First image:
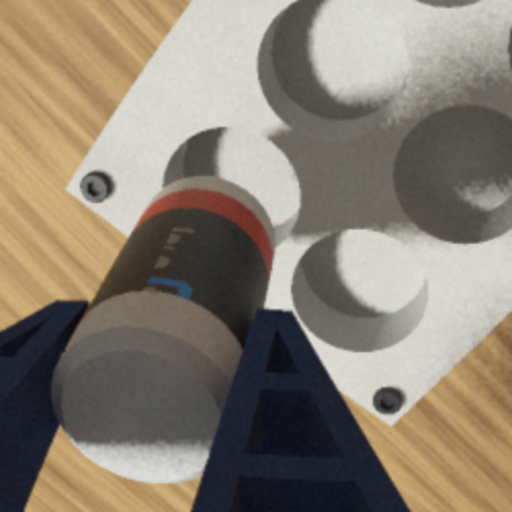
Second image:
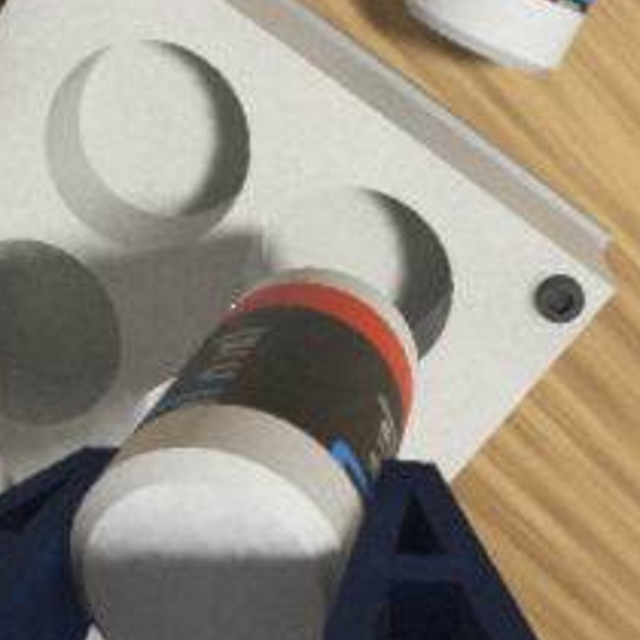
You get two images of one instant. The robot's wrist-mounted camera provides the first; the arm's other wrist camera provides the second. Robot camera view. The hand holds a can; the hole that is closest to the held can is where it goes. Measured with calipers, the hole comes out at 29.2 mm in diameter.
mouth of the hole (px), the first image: (230, 195)
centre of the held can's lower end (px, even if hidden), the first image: (208, 236)
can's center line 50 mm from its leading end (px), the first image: (145, 408)
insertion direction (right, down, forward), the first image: [0.06, -0.42, 0.91]
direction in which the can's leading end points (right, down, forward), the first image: [-0.01, -0.46, 0.89]
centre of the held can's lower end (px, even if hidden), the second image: (319, 360)
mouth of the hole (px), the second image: (347, 288)
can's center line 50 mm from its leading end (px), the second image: (209, 578)
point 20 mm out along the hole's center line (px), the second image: (332, 344)
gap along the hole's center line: 23 mm
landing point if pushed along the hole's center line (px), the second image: (338, 293)
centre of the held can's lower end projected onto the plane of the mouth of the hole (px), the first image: (236, 192)

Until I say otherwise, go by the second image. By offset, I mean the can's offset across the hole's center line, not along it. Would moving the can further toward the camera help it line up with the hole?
Yes

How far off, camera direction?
1 mm too far from the camera.

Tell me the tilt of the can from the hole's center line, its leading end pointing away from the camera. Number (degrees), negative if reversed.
+1

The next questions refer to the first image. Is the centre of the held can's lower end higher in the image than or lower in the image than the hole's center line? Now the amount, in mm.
higher, 1 mm

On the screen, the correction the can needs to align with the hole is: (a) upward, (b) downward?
(b) downward
